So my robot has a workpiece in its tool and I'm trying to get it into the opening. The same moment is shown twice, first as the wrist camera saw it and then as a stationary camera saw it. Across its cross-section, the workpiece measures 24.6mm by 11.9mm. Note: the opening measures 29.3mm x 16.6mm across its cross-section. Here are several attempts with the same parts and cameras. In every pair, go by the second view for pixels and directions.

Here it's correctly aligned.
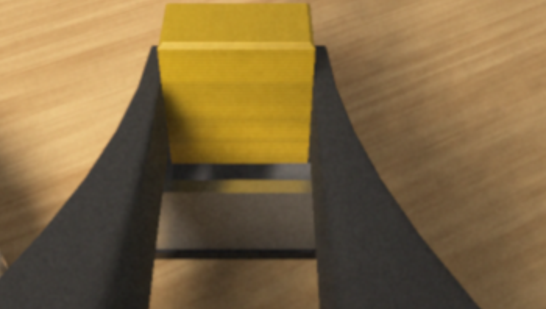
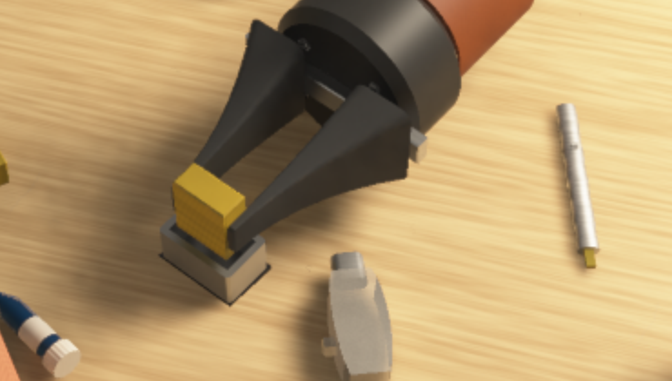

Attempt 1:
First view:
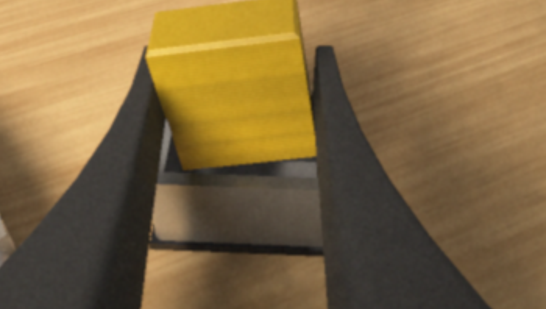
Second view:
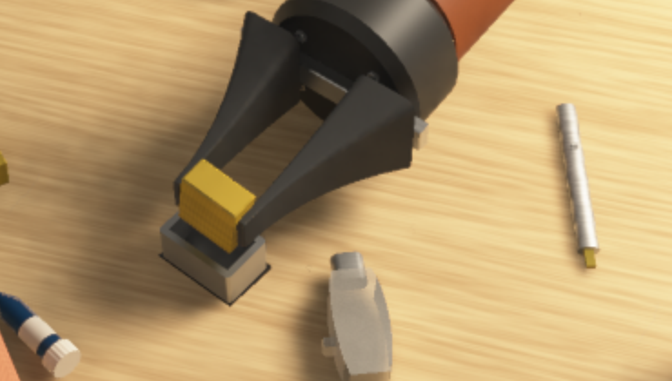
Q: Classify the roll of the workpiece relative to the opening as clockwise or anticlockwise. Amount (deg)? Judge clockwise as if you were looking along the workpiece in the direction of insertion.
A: Anticlockwise, 2.7 degrees

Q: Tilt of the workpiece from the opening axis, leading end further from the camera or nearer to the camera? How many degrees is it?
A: Further, 6.8 degrees

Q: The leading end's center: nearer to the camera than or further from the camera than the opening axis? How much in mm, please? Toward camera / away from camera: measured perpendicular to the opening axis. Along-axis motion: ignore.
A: Further, 2.7 mm

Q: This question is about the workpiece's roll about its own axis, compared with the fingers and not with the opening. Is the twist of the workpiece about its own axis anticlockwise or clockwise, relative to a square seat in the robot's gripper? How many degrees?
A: Clockwise, 0.1 degrees

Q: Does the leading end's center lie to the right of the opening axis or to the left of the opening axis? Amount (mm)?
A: Right, 0.8 mm

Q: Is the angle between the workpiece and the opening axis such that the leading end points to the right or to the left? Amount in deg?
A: Left, 5.8 degrees

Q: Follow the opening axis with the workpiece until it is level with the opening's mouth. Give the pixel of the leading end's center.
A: (214, 229)

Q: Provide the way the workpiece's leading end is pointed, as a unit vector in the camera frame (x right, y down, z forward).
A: [-0.07, 0.43, 0.90]

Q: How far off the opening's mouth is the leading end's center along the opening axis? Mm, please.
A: 2.8 mm

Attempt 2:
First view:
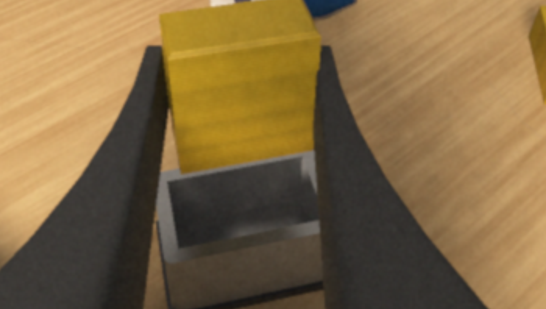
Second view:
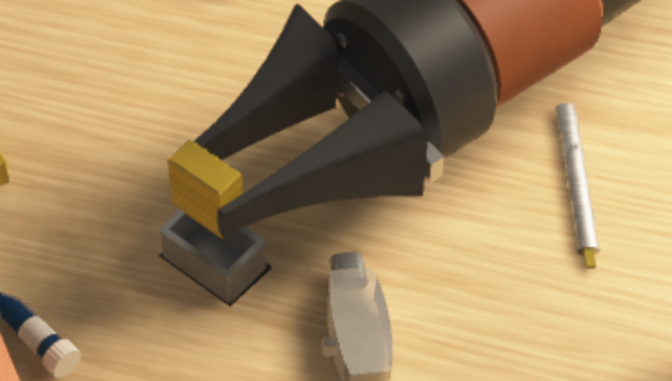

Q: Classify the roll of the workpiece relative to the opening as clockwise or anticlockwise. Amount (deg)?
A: 0.0 degrees

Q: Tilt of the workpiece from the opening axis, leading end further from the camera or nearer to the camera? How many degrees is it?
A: Nearer, 0.1 degrees

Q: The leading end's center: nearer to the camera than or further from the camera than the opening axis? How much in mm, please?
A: Nearer, 0.8 mm

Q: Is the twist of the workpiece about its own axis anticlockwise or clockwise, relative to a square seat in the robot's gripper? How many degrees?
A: Anticlockwise, 13.4 degrees

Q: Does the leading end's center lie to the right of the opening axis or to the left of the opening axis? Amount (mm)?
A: Left, 0.7 mm

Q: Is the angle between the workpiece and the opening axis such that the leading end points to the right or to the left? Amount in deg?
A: Right, 0.1 degrees

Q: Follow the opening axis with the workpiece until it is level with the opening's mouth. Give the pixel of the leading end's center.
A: (210, 237)

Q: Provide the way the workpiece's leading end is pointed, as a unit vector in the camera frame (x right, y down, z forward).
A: [0.04, 0.52, 0.85]

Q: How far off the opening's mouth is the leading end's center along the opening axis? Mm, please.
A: 16.1 mm

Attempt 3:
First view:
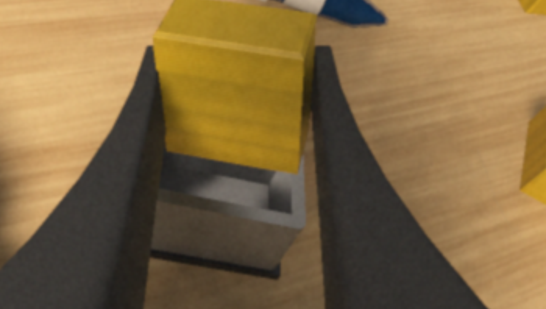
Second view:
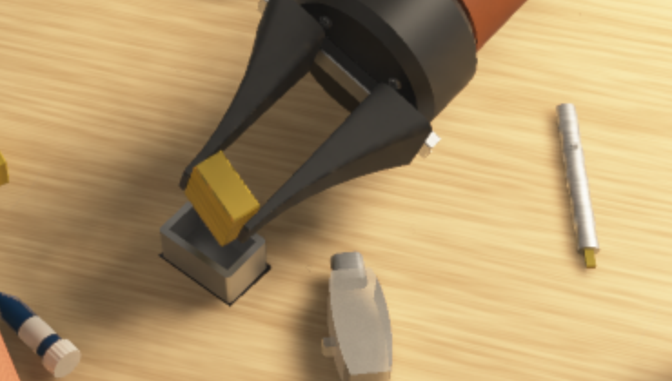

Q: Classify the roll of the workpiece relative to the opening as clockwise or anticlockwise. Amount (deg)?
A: Clockwise, 13.2 degrees

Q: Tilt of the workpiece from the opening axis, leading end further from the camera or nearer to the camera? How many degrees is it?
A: Further, 16.2 degrees

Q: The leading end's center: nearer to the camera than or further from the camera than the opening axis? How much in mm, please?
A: Further, 1.8 mm

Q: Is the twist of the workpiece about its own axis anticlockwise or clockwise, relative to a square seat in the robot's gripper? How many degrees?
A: Clockwise, 13.2 degrees

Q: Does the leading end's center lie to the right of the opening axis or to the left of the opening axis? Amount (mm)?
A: Right, 2.0 mm

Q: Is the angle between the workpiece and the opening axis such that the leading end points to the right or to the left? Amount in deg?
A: Left, 9.9 degrees

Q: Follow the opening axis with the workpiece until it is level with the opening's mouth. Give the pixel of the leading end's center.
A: (217, 231)

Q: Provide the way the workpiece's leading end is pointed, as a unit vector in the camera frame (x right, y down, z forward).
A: [-0.16, 0.28, 0.95]

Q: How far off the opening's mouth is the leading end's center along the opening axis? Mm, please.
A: 11.7 mm

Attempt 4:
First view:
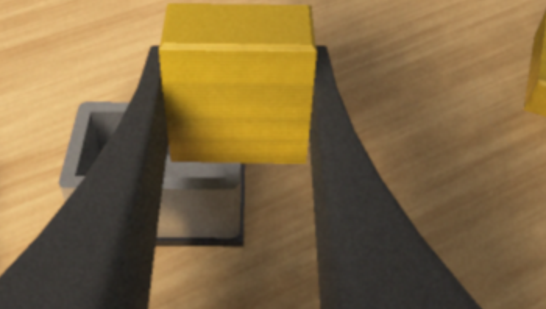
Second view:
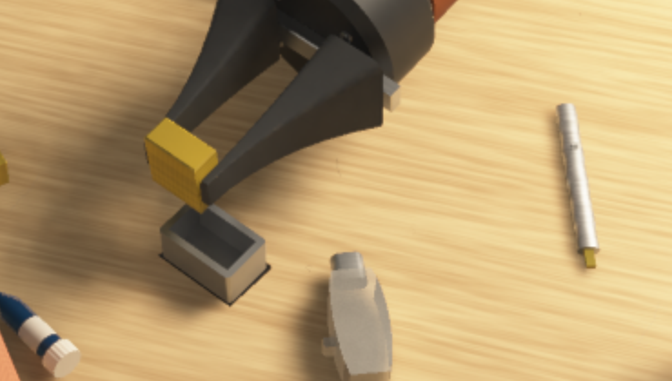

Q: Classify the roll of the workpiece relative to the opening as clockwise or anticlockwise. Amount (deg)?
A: 0.0 degrees

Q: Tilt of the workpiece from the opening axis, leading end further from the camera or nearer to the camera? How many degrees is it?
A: Further, 1.9 degrees

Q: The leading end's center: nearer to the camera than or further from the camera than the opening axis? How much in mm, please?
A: Further, 16.8 mm

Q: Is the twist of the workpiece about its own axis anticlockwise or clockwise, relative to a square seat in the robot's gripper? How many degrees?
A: 0.0 degrees

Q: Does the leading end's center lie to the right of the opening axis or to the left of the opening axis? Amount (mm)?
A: Left, 7.6 mm

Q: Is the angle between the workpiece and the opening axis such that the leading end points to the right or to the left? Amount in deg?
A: Right, 2.1 degrees

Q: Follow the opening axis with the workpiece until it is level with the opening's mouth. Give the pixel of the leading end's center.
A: (188, 200)

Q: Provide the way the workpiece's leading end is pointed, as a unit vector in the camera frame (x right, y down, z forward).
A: [0.07, 0.49, 0.87]

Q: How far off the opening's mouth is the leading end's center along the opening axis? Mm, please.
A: 8.6 mm
